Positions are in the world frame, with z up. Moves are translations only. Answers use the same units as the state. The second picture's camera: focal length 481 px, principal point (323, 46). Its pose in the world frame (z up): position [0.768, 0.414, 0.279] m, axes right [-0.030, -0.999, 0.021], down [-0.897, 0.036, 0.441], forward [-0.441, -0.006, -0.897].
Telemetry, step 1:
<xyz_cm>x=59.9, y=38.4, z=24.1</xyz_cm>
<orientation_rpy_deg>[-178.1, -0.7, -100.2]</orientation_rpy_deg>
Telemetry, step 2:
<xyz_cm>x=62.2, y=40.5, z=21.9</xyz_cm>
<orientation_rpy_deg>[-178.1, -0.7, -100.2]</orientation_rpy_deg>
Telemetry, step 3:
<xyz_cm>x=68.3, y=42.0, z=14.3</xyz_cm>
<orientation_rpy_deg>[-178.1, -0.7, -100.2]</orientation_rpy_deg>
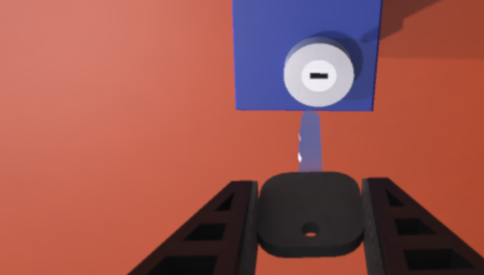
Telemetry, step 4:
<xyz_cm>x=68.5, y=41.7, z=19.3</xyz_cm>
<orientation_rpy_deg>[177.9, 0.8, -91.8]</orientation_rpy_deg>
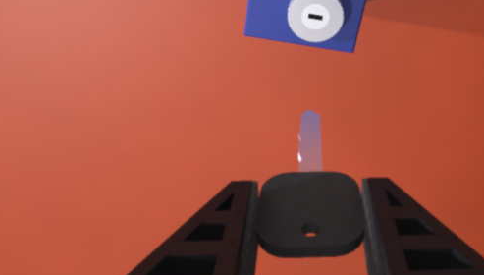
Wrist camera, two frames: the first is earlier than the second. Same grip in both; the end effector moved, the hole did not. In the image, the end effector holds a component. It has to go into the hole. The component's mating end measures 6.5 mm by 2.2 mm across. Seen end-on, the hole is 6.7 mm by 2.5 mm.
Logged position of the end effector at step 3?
x=68.3, y=42.0, z=14.3

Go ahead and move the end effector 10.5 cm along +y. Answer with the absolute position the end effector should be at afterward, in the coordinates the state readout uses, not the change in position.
x=68.5, y=52.2, z=19.3
